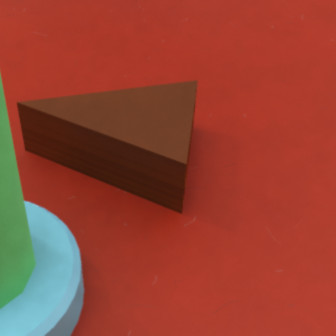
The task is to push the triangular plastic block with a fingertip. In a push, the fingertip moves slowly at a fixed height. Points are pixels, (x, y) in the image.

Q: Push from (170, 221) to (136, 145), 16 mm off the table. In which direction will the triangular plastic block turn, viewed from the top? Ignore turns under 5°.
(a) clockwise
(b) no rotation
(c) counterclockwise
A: c
